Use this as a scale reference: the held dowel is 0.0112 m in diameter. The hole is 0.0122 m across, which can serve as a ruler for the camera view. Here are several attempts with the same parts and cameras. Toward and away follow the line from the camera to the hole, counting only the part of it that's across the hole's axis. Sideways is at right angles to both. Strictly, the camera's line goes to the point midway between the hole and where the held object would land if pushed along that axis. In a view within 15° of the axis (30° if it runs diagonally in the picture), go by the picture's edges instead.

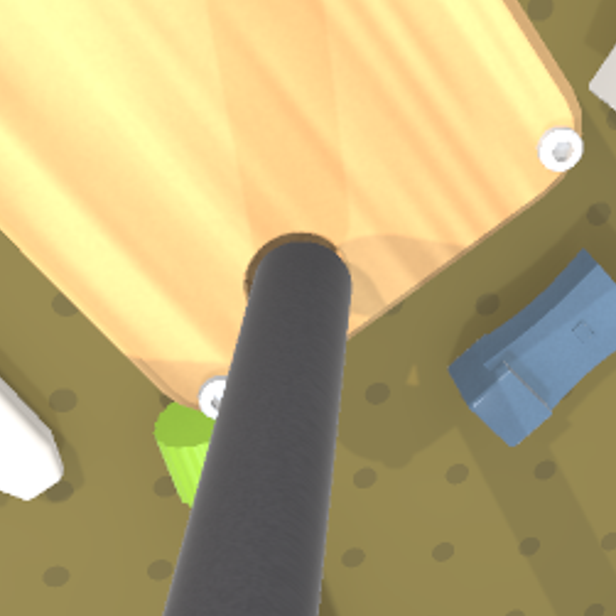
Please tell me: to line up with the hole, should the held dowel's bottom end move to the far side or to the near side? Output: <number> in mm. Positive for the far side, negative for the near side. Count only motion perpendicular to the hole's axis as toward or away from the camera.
2
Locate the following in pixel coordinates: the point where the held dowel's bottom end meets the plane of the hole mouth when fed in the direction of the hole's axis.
(296, 265)
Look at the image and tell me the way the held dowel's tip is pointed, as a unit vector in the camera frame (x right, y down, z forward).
[-0.01, -0.39, 0.92]

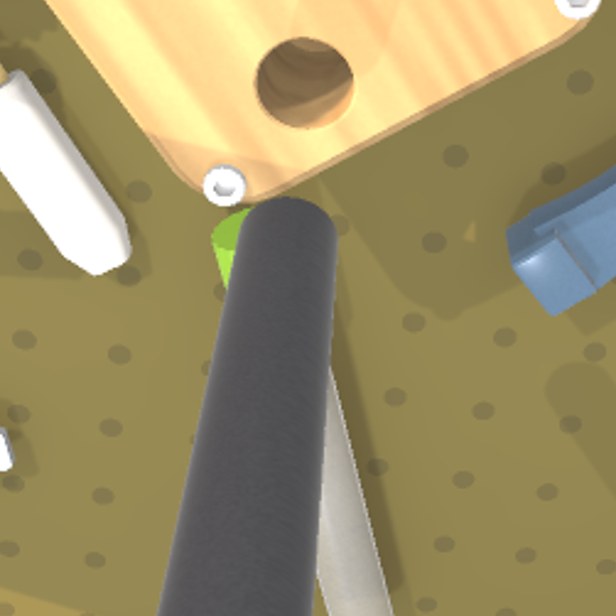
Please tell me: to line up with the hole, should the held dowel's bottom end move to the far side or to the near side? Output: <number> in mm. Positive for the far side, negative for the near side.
-10
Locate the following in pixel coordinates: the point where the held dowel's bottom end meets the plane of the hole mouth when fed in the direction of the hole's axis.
(300, 156)
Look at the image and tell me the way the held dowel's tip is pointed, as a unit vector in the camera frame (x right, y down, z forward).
[-0.03, -0.47, 0.88]

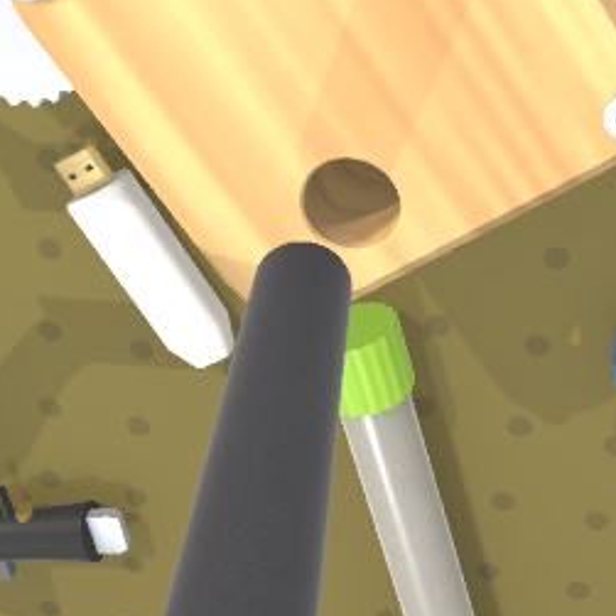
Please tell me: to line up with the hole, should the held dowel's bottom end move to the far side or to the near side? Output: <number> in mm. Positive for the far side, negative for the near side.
-5
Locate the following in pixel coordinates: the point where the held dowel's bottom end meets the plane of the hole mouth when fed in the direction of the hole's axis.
(325, 234)
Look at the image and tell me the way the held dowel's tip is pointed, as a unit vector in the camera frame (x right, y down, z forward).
[-0.01, -0.39, 0.92]

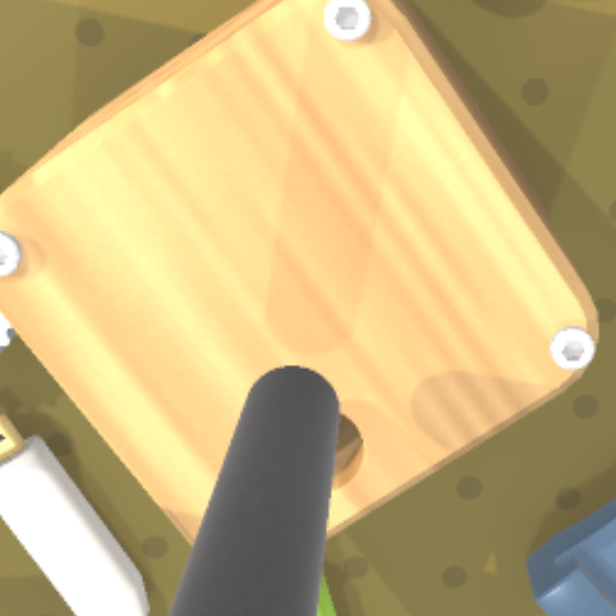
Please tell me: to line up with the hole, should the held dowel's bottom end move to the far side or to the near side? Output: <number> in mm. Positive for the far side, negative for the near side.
10
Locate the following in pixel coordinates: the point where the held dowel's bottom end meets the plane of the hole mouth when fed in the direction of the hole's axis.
(297, 377)
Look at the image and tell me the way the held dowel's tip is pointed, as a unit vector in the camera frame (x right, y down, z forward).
[-0.03, -0.16, 0.99]

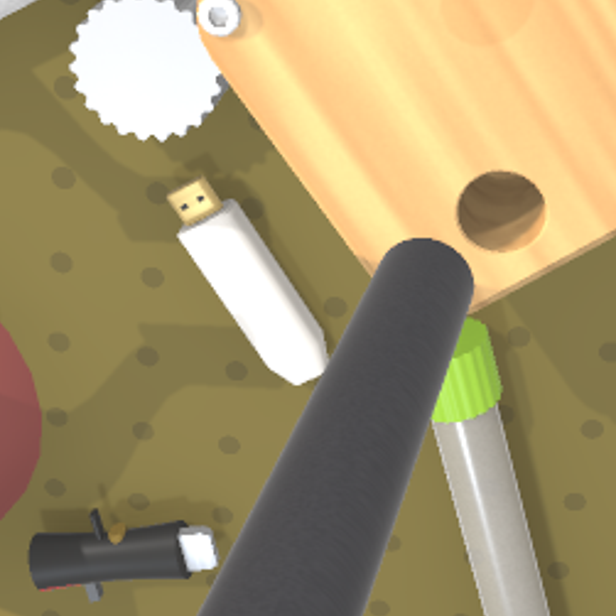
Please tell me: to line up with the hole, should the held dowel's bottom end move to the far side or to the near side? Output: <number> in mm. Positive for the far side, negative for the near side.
4
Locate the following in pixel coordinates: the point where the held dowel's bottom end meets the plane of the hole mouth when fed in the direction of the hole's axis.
(442, 178)
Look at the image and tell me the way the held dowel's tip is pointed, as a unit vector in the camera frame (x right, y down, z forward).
[0.20, -0.40, 0.90]

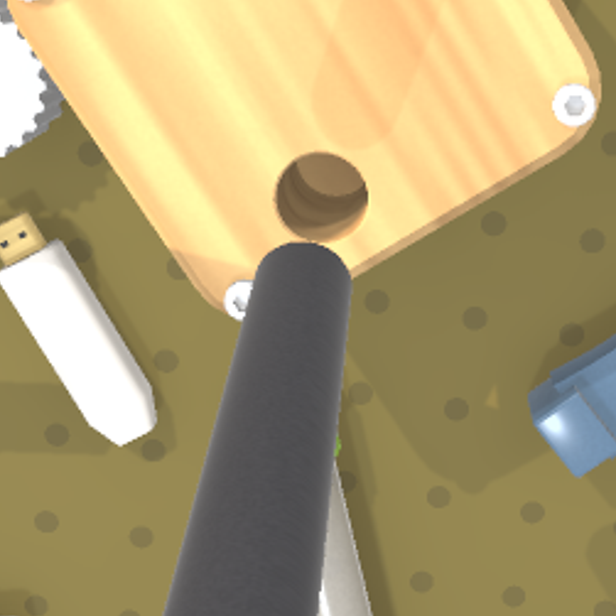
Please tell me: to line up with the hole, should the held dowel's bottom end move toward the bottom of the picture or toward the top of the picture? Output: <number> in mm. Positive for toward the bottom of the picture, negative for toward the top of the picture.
-4
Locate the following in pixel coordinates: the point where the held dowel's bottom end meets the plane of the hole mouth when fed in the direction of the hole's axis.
(318, 231)
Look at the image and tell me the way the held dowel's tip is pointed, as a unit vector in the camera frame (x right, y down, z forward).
[-0.01, -0.39, 0.92]

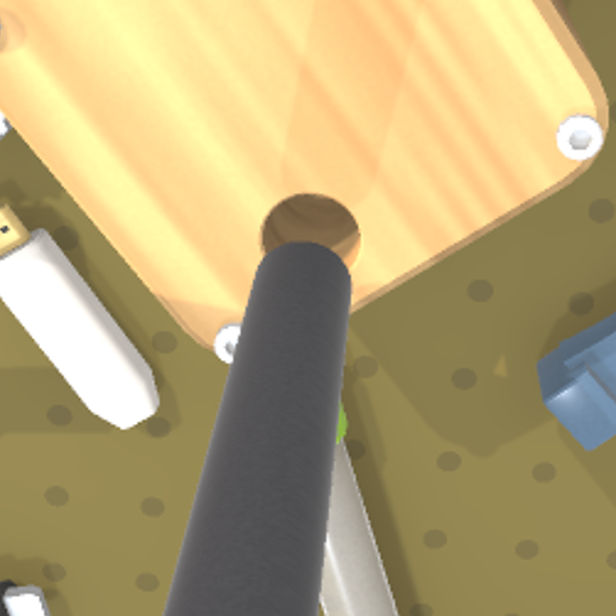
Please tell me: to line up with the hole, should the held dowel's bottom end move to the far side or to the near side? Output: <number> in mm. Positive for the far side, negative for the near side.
0
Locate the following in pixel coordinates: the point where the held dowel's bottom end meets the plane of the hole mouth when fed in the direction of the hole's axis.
(311, 240)
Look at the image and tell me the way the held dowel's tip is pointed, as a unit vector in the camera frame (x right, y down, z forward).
[-0.01, -0.39, 0.92]
